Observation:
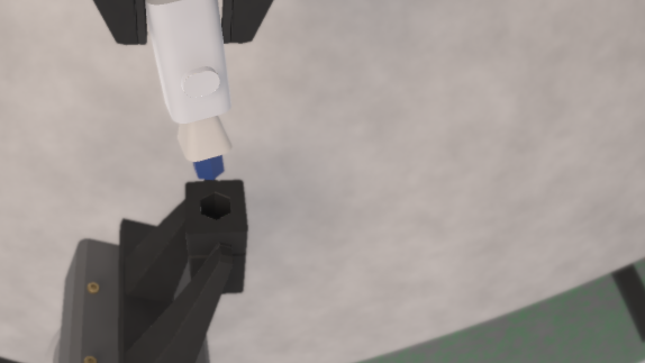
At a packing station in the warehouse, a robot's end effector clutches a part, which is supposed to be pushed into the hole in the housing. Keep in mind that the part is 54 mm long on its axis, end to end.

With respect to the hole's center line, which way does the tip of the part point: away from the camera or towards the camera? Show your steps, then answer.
If it were straight, the part would be seen about 41° from end-on
It's seen about 49° from end-on
Its rear end leans 49 - 41 = 8° away from the camera, so its tip points towards the camera
Answer: towards
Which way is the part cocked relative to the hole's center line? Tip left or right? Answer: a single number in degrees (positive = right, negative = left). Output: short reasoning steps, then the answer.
Tip at [209, 170]
30 mm back along its center line: [193, 78]
If it were straight, that would be at [206, 87]
The difference has a component of 13.1 px left
At about 4.2 px/mm, that's 13.1 / 4.2 = 3.1 mm
Its rear end leans asin(3.1 / 30) = 6° that way, so its tip points right
Answer: +6
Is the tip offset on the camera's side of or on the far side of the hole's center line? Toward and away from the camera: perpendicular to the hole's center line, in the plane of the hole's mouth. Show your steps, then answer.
Tip at [209, 170], hole at [215, 205]
Gap along the axis ≈ 11.4 mm
Pushed straight in, it lands at [210, 196]
Its miss has a component of 9.5 px away from the camera
Scale that way ≈ 2.71 px/mm
Offset = 9.5 / 2.71 = 3.5 mm
Answer: far side
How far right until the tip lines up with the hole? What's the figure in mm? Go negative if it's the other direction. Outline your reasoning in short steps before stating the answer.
Tip at [209, 170], hole at [215, 205]
Gap along the axis ≈ 11.4 mm
Pushed straight in, it lands at [210, 196]
Its miss has a component of 5.0 px left
Scale that way ≈ 3.42 px/mm
Offset = 5.0 / 3.42 = 1.5 mm
Answer: +1.5
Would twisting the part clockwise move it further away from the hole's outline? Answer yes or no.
No
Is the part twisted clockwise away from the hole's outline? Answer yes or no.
No
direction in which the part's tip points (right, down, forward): [0.13, 0.69, 0.71]
